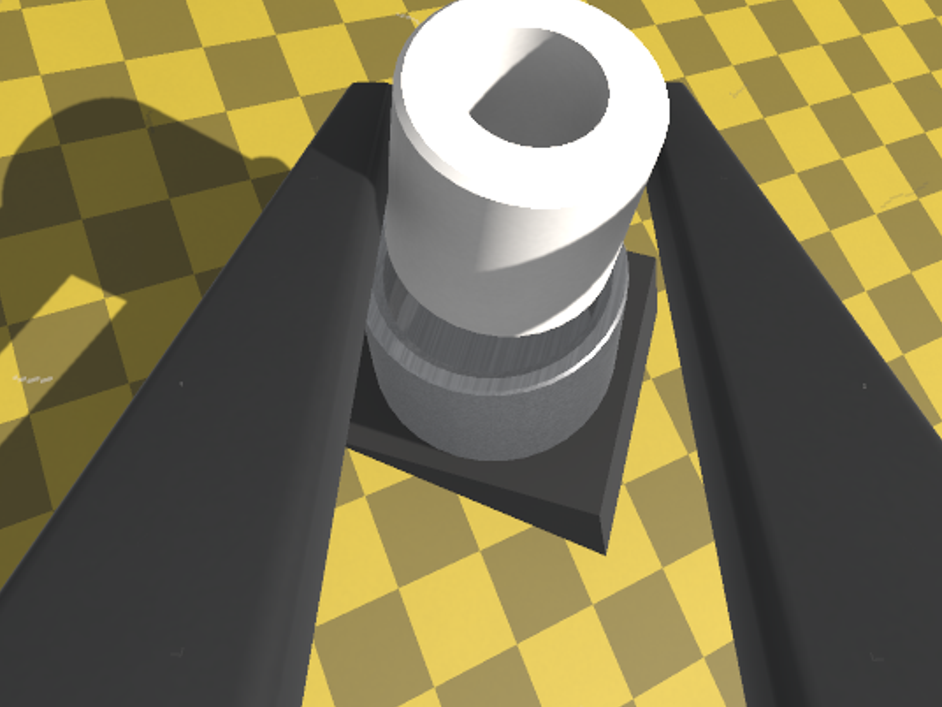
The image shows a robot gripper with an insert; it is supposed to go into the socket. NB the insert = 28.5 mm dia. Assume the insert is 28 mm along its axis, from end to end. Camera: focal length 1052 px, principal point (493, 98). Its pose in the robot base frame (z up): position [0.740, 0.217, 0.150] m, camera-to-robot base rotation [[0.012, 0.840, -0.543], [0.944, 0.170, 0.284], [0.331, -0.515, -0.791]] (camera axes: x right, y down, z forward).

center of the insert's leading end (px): (501, 229)
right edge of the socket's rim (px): (602, 262)
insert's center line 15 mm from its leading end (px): (516, 159)
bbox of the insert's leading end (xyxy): [386, 135, 615, 335]
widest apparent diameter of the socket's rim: 220 px
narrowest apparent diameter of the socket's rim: 192 px
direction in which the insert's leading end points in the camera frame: [-0.11, 0.61, 0.78]
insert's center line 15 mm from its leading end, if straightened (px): (500, 157)
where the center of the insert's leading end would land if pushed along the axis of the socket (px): (501, 276)
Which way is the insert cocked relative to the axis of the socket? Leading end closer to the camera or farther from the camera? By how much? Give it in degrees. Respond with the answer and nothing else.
1.0° farther
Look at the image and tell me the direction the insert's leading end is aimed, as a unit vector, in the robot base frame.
[0.09, 0.22, -0.97]
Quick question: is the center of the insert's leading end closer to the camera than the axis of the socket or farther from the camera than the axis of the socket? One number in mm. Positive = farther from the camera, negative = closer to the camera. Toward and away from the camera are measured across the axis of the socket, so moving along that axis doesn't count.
-1.8
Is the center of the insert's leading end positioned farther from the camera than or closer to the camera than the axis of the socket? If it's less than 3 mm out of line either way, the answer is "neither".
neither
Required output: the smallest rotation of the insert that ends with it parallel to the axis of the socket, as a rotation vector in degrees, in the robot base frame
[7, -1, 0]
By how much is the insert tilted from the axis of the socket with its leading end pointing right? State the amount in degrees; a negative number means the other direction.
-6.9
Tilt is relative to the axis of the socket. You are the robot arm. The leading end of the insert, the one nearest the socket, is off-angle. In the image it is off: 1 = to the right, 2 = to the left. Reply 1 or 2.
2
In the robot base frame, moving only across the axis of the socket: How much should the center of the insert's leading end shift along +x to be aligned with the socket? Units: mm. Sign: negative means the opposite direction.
-1.7
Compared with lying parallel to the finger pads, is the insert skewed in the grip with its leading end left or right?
left
